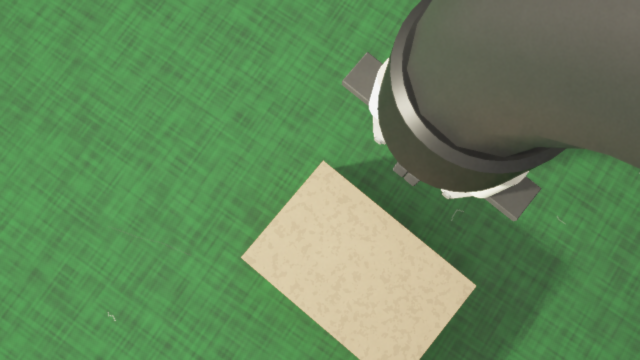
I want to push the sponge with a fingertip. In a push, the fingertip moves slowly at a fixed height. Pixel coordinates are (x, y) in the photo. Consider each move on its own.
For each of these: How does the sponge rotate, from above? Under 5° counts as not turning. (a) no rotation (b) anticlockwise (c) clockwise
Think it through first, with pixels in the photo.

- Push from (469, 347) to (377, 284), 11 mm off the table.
Center of mass: (356, 271)
Looking along the push, its line passes 1 mm right of the center of mass.
That leaves almost no lever to turn it.
Answer: a

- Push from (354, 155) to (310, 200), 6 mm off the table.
Center of mass: (356, 271)
Looking along the push, its line passes 47 mm right of the center of mass.
Pushing on the right turns it counterclockwise.
Answer: b
